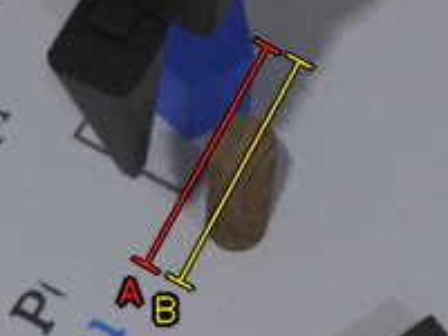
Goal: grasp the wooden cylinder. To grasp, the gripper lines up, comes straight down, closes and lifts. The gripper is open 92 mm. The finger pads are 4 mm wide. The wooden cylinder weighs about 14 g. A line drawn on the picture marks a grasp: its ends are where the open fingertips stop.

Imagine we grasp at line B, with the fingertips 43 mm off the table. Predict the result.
It's held firmly, and lifts cleanly.
